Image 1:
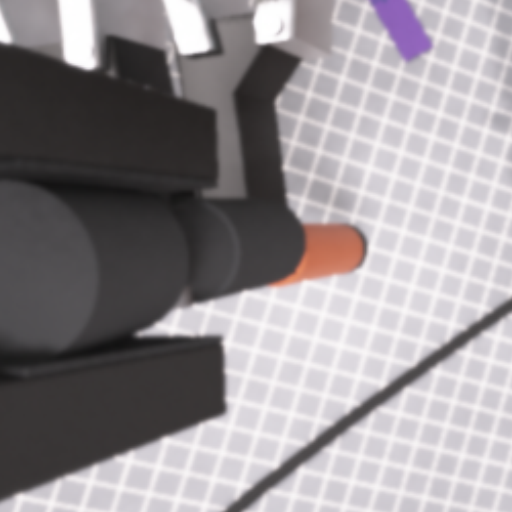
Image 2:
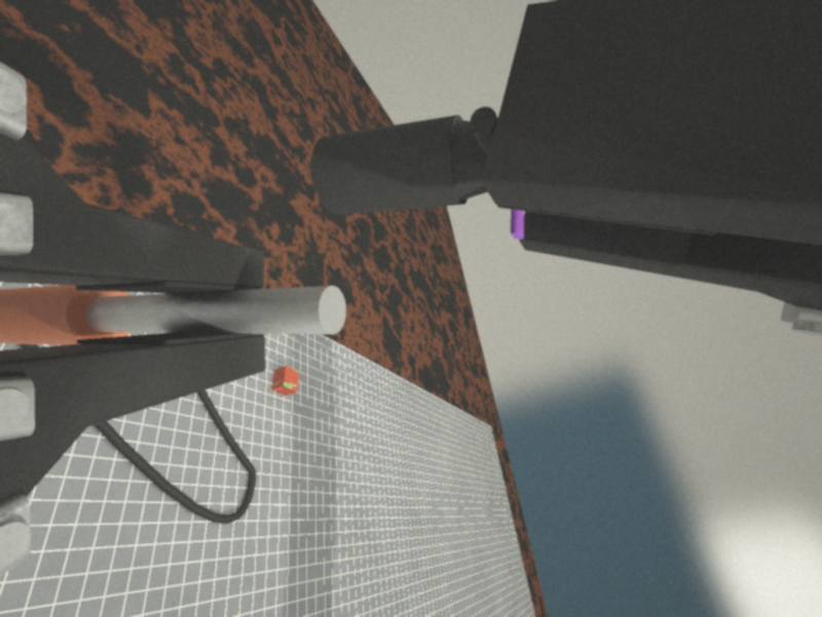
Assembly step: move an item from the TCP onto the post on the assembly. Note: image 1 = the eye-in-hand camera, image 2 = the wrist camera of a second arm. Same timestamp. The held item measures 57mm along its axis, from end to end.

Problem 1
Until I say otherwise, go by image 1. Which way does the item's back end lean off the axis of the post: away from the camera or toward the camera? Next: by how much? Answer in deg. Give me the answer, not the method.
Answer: Away, 2 degrees
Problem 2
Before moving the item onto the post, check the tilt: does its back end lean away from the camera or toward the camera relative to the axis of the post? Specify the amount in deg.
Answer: Away, 2 degrees
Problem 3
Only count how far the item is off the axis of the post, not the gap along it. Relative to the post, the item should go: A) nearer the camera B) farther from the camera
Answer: B
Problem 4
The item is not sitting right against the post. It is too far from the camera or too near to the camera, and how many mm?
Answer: Too near to the camera, by 25.1 mm.
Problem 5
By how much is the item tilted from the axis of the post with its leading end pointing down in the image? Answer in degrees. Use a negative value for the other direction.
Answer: -2
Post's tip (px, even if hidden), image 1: (119, 269)
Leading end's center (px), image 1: (264, 241)
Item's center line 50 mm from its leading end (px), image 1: (62, 267)
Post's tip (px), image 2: (333, 310)
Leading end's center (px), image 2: (332, 176)
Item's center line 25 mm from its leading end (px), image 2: (461, 161)
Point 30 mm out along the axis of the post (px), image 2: (489, 307)
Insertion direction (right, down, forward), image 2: [-0.92, 0.02, 0.38]
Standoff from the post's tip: 1.0 mm
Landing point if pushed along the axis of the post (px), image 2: (327, 177)
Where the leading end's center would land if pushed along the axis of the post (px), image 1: (267, 241)
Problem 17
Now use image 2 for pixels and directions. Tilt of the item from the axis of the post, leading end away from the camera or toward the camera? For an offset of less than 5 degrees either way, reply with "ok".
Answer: ok
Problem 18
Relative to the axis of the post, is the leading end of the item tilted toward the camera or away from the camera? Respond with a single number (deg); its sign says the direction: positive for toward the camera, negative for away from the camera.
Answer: 1
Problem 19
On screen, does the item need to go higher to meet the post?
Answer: No
